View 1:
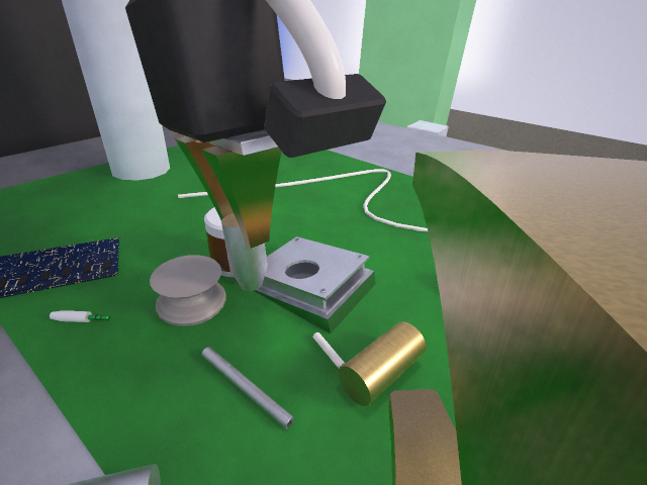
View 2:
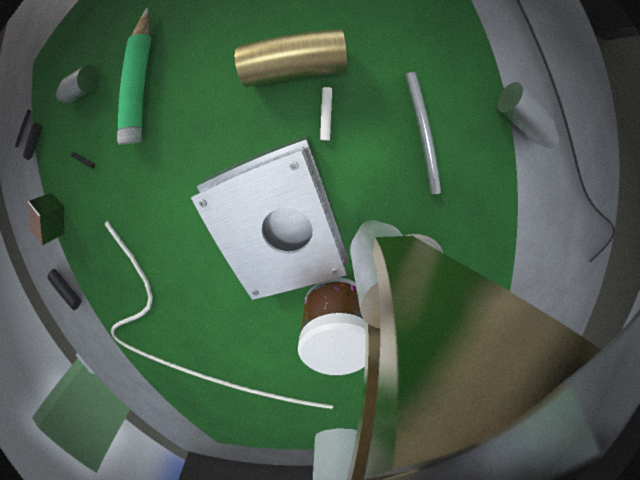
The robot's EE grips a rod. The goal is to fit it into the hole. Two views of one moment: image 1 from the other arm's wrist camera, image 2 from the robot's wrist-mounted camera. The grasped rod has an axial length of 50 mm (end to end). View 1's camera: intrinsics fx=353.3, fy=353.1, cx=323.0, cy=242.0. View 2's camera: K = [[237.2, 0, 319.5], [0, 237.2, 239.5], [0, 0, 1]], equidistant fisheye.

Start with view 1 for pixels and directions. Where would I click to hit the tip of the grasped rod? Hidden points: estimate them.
(251, 284)
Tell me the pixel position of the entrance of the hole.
(302, 268)
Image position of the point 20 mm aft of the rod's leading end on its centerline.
(247, 260)
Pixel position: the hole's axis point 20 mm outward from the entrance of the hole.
(299, 246)
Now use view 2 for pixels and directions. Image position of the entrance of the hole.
(286, 231)
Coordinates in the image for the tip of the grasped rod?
(372, 233)
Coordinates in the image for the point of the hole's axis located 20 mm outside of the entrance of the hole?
(282, 252)
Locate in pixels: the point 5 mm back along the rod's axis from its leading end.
(373, 238)
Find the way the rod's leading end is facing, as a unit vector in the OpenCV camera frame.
[0.01, -0.47, 0.88]
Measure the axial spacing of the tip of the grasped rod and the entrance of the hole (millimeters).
6.8
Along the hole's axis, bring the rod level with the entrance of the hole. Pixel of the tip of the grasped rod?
(369, 227)
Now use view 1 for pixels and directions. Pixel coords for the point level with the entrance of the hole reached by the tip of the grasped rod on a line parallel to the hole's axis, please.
(253, 292)
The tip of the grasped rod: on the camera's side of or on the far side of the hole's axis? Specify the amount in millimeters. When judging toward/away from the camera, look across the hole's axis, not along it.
20.2 mm to the camera's side
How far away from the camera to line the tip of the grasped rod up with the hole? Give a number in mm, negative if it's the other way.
20.2
